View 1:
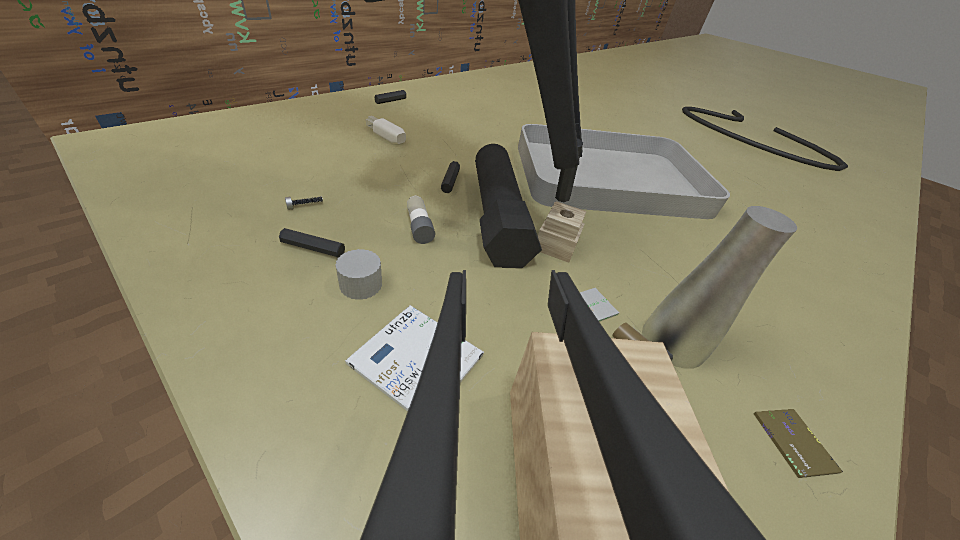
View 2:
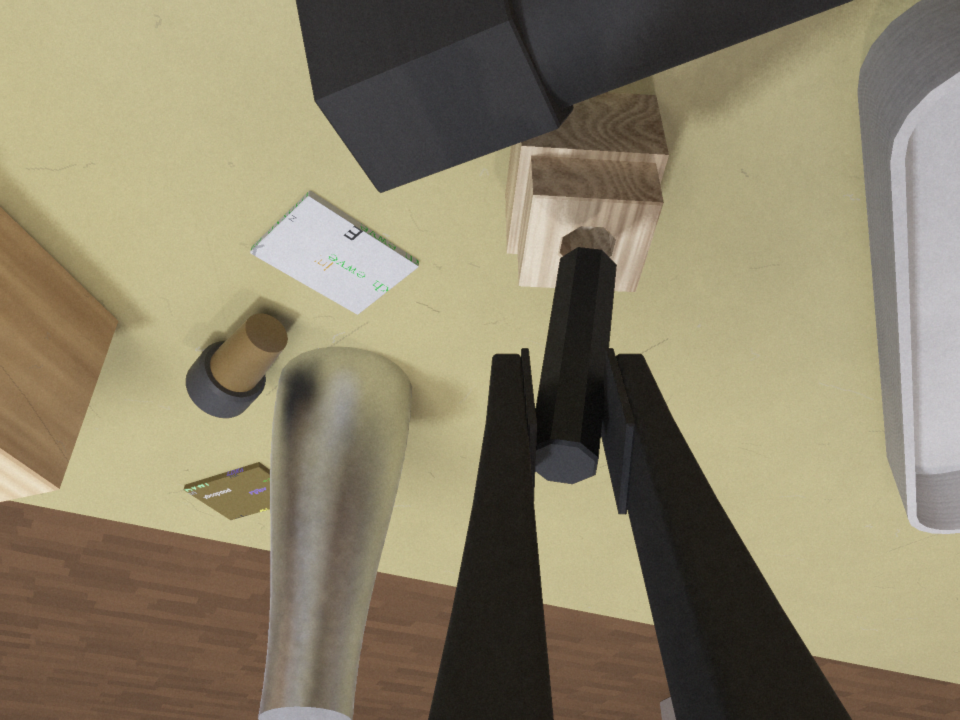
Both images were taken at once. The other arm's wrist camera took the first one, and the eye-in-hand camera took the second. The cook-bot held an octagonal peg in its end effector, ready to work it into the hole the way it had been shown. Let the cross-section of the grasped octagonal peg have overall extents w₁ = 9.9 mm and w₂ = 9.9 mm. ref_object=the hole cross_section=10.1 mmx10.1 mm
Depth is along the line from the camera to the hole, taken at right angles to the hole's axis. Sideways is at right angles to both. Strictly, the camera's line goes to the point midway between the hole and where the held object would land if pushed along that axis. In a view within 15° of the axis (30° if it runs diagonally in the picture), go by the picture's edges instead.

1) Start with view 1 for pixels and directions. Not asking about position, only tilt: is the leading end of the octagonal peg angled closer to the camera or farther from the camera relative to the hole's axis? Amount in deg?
farther, 9.6°

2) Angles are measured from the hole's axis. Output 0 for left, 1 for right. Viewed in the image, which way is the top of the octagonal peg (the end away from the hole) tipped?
0

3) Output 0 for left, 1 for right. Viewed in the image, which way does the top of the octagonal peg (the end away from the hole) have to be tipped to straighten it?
1
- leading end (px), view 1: (562, 197)
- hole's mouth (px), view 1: (567, 213)
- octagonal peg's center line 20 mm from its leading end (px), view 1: (567, 173)
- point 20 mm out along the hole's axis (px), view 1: (575, 188)
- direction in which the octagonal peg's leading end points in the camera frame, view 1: [0.02, 0.64, 0.77]
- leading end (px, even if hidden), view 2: (587, 268)
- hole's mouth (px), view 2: (587, 247)
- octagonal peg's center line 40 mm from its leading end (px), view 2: (564, 449)
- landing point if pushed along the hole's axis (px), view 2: (582, 222)
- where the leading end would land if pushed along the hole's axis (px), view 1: (558, 212)
